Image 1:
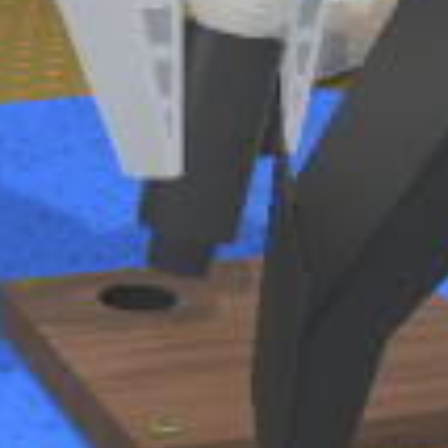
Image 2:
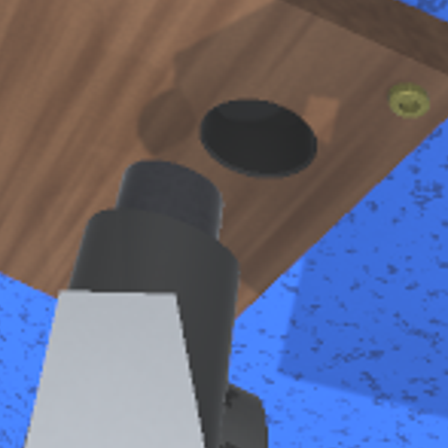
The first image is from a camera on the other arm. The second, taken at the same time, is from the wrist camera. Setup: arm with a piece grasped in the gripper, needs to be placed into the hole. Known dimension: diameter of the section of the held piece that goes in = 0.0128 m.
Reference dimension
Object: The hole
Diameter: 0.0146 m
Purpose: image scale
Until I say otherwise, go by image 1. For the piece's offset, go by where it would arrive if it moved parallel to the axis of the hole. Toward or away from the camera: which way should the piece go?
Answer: Away from the camera
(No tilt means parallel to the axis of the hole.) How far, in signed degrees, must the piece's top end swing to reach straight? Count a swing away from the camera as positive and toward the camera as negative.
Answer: -4°
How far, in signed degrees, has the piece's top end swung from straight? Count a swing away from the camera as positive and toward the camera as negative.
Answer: +4°
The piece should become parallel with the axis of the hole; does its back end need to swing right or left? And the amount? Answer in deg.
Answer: 9° left
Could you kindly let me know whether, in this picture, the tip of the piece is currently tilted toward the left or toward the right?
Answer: The tip is tilted toward the left.
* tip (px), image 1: (177, 267)
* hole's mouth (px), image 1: (137, 297)
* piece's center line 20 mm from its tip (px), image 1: (202, 159)
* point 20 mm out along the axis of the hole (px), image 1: (142, 194)
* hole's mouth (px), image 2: (257, 140)
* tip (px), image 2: (173, 186)
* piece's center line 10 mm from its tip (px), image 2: (155, 275)
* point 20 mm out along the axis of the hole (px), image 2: (251, 303)
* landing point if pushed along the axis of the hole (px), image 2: (181, 126)
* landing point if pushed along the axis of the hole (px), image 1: (174, 312)
